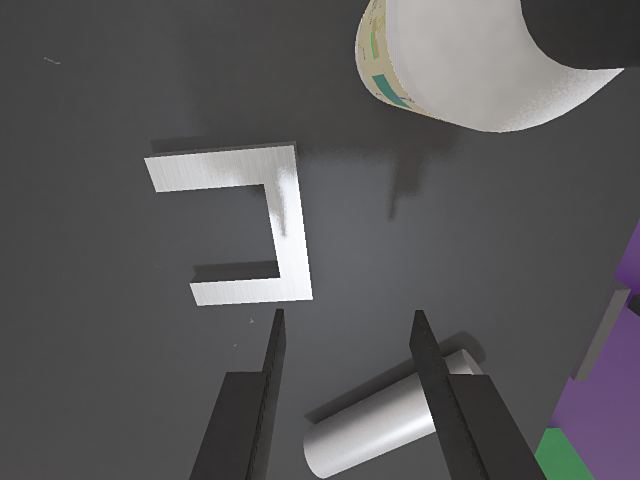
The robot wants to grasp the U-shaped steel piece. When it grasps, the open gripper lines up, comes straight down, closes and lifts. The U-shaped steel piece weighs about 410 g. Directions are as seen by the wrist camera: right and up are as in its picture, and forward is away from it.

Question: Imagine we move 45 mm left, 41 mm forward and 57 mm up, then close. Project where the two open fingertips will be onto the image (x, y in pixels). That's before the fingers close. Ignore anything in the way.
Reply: [218, 208] and [313, 208]

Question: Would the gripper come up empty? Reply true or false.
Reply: false

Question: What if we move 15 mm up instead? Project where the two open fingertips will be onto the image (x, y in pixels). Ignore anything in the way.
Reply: [285, 292] and [411, 293]

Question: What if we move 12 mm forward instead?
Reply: [288, 318] and [403, 319]

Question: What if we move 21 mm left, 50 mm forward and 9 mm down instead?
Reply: [261, 317] and [351, 318]

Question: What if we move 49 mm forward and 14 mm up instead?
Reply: [294, 279] and [386, 280]

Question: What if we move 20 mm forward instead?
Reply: [289, 314] and [399, 315]

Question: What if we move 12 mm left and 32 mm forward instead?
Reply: [270, 309] and [371, 309]
